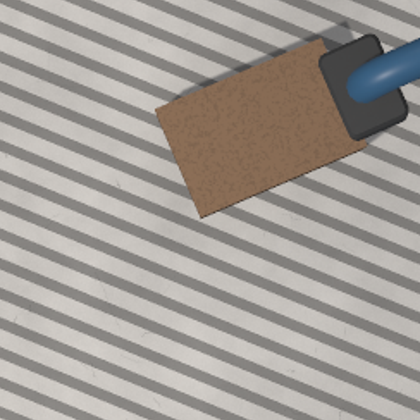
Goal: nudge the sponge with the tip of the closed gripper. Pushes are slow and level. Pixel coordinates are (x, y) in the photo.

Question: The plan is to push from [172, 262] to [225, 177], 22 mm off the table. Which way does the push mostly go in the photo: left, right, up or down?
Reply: up

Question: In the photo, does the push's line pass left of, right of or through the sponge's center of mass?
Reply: Through it

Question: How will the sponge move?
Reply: It slides along with almost no turn.
